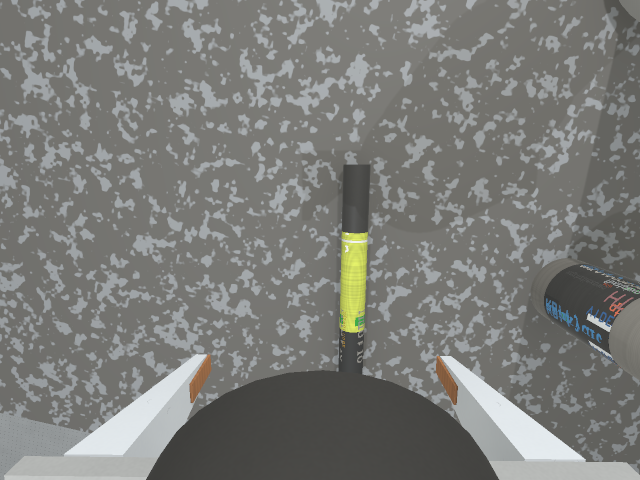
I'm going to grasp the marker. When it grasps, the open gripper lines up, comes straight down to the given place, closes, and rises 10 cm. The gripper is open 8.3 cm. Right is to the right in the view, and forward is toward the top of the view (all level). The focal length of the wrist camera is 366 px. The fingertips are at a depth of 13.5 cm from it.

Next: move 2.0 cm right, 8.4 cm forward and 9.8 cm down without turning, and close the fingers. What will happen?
The fingers miss it, and close on air.

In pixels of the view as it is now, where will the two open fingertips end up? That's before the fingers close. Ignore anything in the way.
(287, 145) and (428, 145)

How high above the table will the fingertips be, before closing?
0.8 cm

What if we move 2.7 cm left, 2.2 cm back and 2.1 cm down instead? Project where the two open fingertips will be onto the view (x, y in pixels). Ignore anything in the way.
(167, 383) and (356, 385)

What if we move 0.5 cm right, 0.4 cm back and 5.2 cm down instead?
(252, 317) and (415, 318)

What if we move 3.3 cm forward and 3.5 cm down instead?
(230, 254) and (417, 255)

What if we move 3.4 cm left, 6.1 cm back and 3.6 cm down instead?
(172, 437) and (338, 438)

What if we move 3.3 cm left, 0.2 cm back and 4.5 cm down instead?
(171, 318) and (340, 319)

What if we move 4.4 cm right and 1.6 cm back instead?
(329, 400) and (551, 402)

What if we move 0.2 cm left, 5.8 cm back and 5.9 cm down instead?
(244, 403) and (393, 404)

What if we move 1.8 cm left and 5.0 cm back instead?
(173, 477) and (382, 479)
